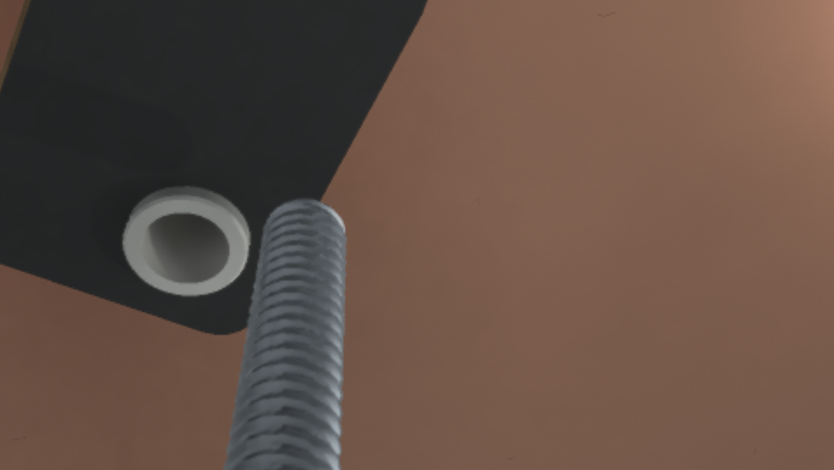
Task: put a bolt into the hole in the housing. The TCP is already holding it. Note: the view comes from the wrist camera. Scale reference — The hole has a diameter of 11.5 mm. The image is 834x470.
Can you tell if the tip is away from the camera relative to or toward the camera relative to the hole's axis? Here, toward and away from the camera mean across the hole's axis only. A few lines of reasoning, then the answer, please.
Tip at [305, 230], hole at [185, 248]
Gap along the axis ≈ 6.4 mm
Pushed straight in, it lands at [307, 198]
Its miss has a component of 67.2 px toward the camera
Scale that way ≈ 6.35 px/mm
Offset = 67.2 / 6.35 = 10.6 mm
Final answer: toward
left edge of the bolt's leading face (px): [265, 224]
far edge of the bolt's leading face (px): [298, 262]
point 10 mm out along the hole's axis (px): [171, 302]
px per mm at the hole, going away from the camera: 6.1
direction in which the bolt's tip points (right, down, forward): [0.00, -0.41, 0.91]
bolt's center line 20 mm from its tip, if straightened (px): [297, 356]
